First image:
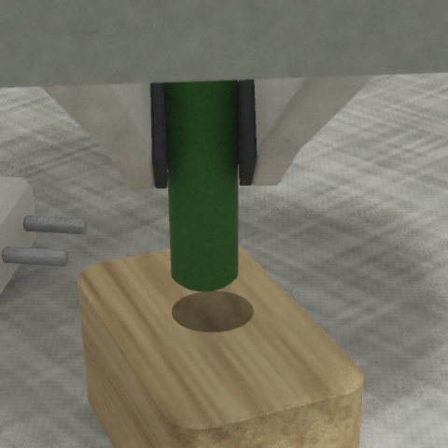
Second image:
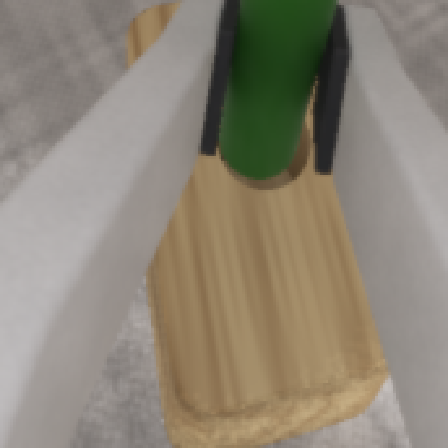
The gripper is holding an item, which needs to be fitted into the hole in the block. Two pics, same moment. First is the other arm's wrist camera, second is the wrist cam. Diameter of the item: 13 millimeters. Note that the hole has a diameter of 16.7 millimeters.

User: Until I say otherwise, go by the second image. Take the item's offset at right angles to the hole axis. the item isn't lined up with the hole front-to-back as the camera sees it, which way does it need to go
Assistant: back, away from the camera

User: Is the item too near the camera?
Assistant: Yes

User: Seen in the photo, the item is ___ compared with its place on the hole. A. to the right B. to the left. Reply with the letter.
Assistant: B

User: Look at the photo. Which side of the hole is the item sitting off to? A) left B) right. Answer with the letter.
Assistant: A

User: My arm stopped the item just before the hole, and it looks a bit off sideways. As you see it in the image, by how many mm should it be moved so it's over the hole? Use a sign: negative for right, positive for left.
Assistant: -1.1 mm
